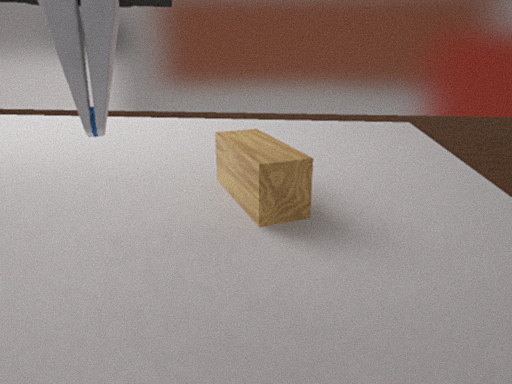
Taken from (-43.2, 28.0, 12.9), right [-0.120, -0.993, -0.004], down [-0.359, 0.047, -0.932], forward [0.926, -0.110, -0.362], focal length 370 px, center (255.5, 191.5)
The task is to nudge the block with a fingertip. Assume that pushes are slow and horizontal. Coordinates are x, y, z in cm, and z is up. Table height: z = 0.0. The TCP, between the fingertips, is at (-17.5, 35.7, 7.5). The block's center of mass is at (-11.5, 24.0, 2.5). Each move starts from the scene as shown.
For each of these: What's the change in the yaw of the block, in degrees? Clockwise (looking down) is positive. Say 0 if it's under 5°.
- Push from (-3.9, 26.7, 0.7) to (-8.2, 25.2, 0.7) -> 0
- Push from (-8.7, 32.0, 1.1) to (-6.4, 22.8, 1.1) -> 40
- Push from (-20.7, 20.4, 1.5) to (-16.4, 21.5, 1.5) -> 0
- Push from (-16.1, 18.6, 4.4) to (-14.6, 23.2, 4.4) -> 23
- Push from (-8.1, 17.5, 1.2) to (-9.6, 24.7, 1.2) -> -30
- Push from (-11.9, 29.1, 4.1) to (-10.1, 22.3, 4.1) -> 40
